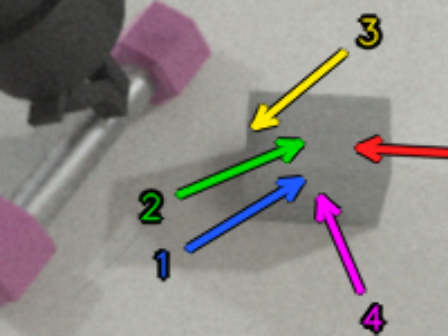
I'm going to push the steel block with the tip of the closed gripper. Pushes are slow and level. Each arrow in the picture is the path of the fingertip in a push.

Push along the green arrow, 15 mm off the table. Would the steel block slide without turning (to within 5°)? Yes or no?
No
